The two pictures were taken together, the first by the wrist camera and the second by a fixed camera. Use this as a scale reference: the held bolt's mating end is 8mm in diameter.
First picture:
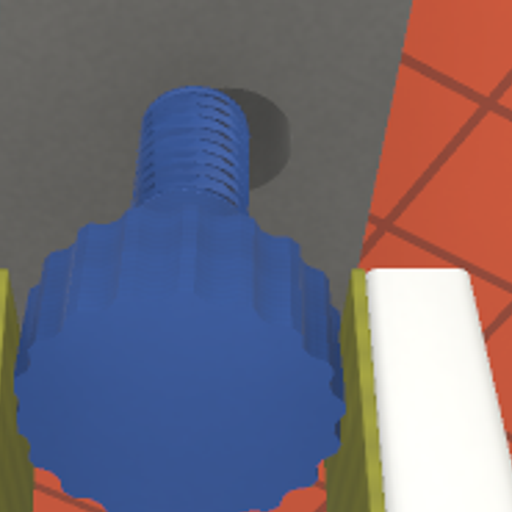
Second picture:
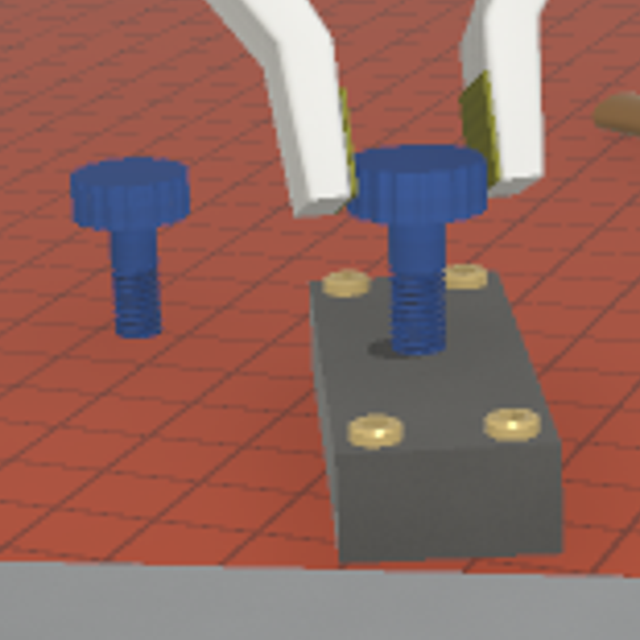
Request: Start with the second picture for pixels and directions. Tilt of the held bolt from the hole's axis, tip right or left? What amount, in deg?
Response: 1° left
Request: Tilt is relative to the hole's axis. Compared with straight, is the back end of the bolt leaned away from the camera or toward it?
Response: Away from the camera
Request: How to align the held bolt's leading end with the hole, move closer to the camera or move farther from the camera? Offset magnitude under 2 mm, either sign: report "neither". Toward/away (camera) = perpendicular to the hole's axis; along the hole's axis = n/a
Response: neither
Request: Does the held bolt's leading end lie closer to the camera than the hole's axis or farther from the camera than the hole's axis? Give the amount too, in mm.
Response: 1 mm closer
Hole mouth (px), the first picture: [228, 141]
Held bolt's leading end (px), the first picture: [195, 127]
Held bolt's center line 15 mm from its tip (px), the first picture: [186, 269]
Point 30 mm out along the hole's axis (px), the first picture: [231, 456]
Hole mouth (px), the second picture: [399, 348]
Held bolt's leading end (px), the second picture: [418, 347]
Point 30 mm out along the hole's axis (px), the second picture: [392, 142]
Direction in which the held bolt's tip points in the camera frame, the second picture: [0.06, 0.96, 0.26]
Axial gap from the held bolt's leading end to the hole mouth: 0 mm
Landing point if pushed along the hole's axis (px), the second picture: [418, 350]
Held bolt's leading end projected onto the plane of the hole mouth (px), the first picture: [195, 124]
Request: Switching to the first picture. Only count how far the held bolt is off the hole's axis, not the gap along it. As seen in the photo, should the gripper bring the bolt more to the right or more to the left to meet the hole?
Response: It should bring it more to the right.
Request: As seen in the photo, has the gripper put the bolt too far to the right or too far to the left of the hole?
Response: It has put it too far to the left.
